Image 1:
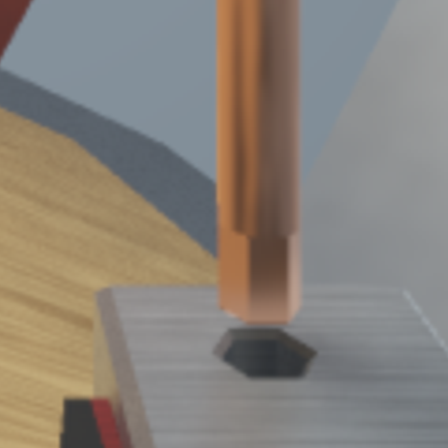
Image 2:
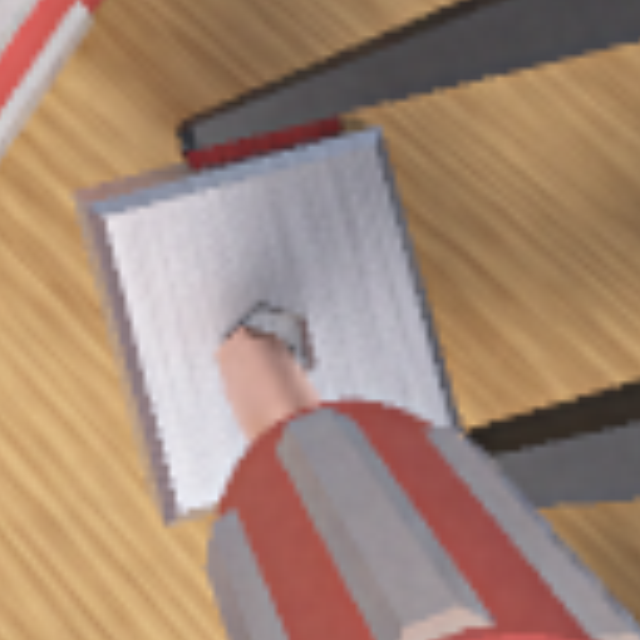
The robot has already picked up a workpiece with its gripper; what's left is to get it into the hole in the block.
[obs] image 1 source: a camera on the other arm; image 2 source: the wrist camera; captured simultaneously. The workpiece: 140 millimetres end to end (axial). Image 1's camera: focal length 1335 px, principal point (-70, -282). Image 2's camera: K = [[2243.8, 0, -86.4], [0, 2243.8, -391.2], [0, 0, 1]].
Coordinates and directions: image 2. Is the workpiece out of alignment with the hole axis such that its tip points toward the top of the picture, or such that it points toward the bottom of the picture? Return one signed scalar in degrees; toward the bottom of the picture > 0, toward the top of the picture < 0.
-1
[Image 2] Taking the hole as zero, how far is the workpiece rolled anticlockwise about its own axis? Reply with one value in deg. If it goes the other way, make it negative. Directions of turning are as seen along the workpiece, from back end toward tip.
0
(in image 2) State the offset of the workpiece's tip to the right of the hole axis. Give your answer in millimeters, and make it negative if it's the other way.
-3
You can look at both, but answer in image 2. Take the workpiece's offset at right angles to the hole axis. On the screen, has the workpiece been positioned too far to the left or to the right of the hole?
It has been positioned too far to the left.
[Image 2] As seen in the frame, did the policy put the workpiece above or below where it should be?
Below
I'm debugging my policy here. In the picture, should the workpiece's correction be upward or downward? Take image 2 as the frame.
Upward
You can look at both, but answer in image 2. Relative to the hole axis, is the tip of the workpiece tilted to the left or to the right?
right
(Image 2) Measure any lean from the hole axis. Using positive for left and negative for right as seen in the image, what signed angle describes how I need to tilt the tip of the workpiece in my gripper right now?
4°
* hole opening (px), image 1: (264, 352)
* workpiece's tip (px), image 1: (259, 311)
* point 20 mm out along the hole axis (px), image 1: (267, 176)
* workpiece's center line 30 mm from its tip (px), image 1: (258, 44)
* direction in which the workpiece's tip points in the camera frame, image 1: [0.00, 1.00, -0.02]
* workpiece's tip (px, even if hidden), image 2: (251, 362)
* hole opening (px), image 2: (270, 351)
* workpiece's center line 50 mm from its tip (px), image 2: (312, 470)
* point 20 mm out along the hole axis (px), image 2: (307, 384)
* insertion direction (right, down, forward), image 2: [-0.05, 0.14, 0.99]
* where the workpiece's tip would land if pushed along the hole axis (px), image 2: (246, 357)
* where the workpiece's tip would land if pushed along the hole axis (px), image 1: (259, 338)
